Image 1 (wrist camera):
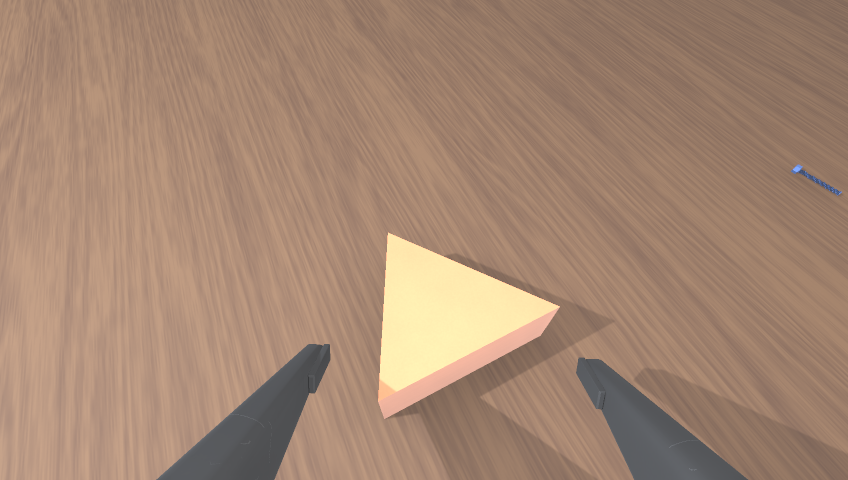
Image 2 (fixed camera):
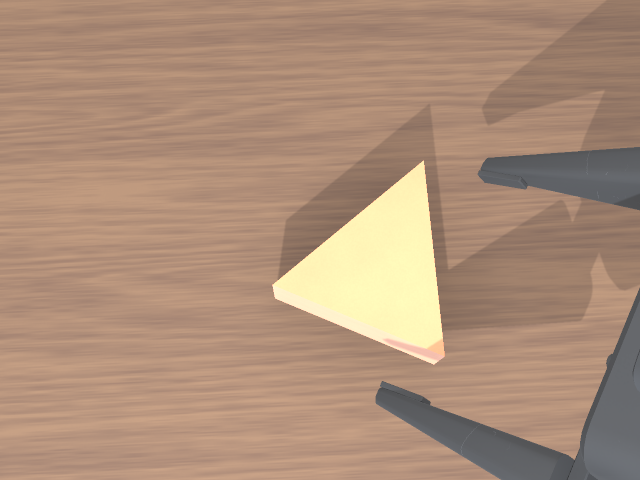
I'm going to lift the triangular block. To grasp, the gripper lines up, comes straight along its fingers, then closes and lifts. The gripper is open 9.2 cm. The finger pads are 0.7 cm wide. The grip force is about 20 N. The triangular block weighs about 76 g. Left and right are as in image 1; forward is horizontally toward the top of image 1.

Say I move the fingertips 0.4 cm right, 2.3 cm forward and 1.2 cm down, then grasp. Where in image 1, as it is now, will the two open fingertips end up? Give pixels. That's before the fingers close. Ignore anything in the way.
(351, 309) and (564, 320)

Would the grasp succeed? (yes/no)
yes

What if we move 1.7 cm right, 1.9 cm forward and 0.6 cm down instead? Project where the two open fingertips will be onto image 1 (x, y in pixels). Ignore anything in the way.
(379, 311) and (602, 322)

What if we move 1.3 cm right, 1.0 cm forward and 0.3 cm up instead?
(365, 324) and (607, 336)
